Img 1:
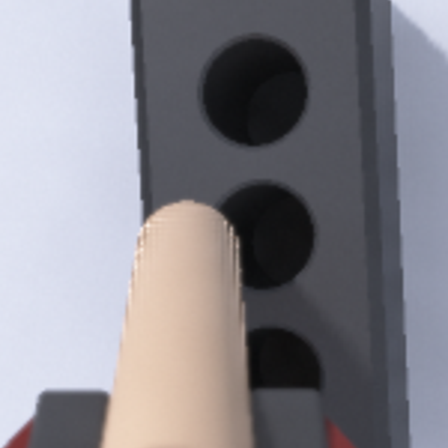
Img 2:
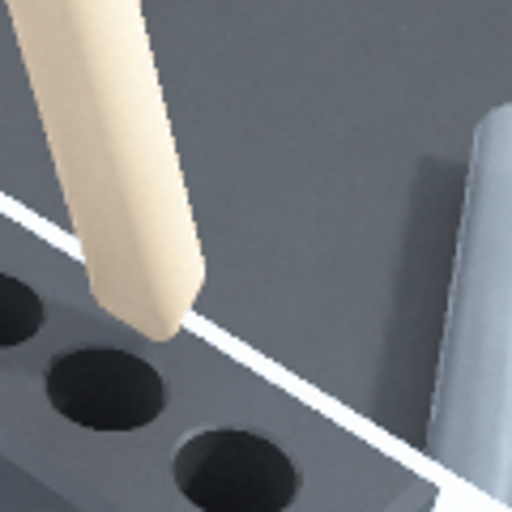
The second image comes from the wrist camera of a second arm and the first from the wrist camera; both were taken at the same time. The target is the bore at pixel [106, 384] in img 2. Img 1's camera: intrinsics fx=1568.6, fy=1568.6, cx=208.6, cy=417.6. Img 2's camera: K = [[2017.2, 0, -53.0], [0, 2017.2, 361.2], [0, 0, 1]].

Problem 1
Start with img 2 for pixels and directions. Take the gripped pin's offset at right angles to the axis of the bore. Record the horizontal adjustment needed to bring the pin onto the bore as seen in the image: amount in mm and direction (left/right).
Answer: 4.8 mm left
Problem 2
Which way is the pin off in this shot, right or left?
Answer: It's off to the right.
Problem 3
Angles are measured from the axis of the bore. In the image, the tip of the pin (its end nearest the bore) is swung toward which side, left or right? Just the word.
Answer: right
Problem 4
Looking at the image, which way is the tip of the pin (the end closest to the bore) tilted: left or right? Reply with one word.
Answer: right
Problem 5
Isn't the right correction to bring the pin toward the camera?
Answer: Yes
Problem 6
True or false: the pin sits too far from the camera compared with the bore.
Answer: True
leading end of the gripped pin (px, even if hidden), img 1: (188, 236)
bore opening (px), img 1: (261, 236)
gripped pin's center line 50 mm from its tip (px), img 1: (181, 383)
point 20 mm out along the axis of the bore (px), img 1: (232, 232)
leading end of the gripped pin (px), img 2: (162, 330)
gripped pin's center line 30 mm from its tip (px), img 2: (98, 96)
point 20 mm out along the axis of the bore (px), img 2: (128, 239)
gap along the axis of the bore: 2.7 mm
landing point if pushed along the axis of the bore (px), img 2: (159, 348)
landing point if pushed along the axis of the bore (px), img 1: (192, 237)
